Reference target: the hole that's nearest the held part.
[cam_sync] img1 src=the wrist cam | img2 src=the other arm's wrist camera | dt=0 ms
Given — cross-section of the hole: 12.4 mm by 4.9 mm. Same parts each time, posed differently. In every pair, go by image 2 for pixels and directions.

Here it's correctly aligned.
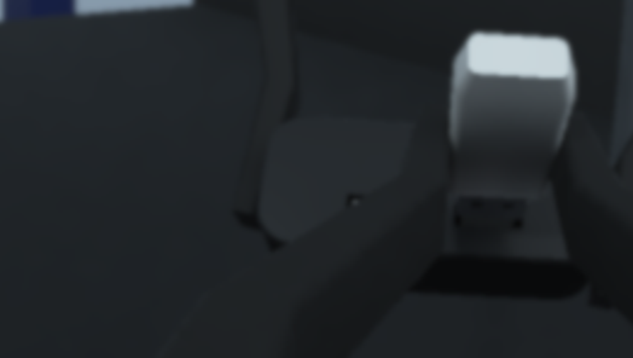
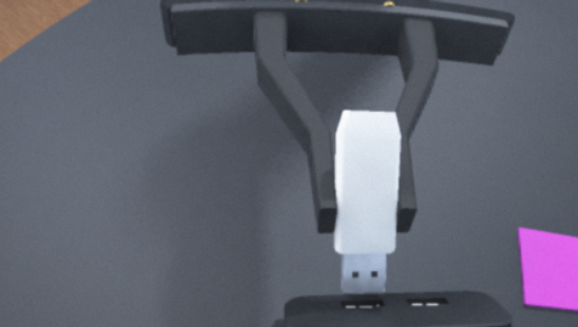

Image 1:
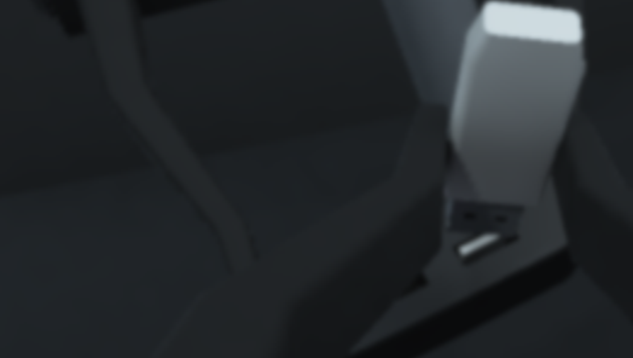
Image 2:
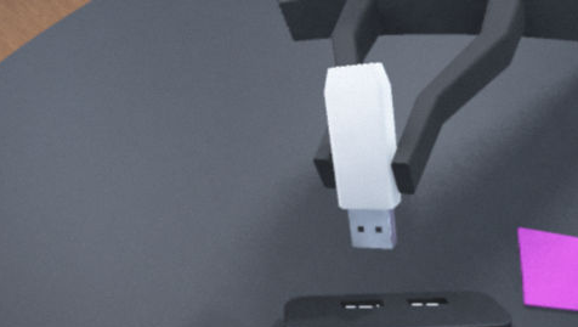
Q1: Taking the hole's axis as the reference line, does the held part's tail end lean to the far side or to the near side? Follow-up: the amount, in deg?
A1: 7 degrees to the near side
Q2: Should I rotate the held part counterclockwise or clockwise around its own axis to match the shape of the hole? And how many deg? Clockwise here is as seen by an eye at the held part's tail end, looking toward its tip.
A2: 31 degrees counterclockwise
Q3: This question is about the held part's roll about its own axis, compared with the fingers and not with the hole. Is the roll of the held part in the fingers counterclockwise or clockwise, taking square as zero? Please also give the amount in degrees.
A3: 0 degrees
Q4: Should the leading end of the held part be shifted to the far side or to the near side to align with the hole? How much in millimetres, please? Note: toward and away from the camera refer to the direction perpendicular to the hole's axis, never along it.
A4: 2.8 mm to the near side
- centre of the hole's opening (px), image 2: (362, 303)

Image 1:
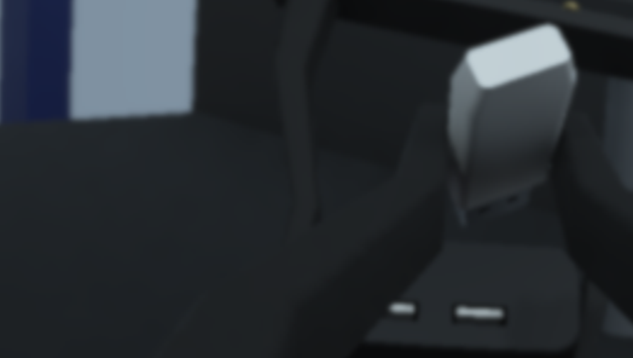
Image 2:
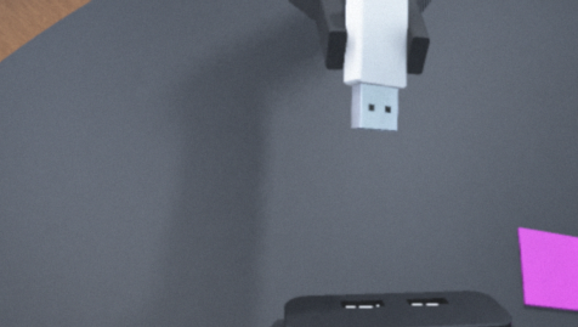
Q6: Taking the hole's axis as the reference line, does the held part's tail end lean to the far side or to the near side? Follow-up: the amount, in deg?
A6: 6 degrees to the far side
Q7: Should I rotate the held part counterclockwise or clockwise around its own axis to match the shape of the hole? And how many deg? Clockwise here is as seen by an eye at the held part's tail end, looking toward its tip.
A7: 25 degrees clockwise
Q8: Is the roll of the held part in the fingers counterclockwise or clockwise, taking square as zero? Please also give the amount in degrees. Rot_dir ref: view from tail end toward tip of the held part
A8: 25 degrees counterclockwise
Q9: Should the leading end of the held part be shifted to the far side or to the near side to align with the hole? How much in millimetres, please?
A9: 0.2 mm to the near side
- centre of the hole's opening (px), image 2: (362, 303)

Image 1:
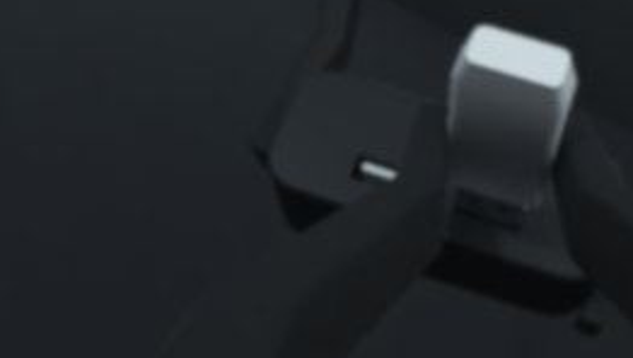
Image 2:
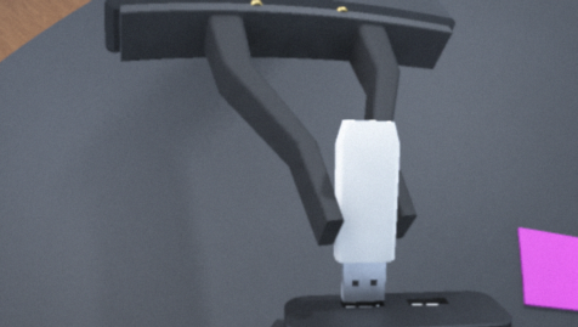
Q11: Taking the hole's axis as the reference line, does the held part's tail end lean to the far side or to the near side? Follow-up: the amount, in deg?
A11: 0 degrees
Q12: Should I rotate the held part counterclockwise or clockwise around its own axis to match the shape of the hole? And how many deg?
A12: 0 degrees
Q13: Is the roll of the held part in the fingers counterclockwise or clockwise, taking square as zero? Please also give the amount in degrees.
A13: 16 degrees clockwise
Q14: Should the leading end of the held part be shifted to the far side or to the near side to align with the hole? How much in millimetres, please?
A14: 0.0 mm
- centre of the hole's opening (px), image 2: (362, 303)

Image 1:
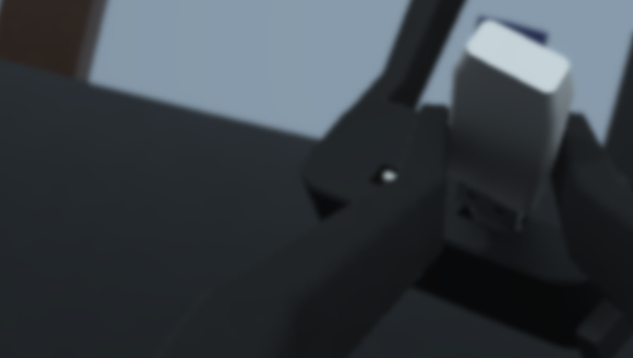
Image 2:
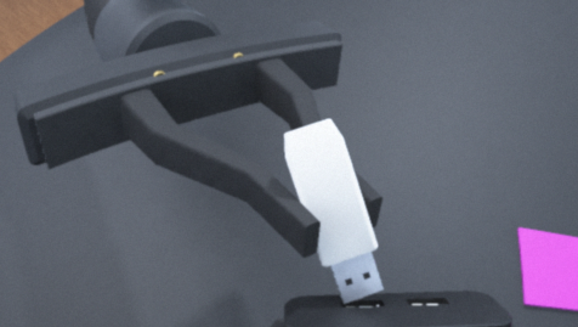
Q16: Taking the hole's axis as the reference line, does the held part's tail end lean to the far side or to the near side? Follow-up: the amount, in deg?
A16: 5 degrees to the far side
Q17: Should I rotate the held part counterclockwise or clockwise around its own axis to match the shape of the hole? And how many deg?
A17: 0 degrees
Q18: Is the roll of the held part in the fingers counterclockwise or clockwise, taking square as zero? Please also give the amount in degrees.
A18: 28 degrees clockwise
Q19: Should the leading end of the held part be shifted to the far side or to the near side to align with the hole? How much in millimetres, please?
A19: 0.1 mm to the far side
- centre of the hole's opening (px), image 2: (362, 303)
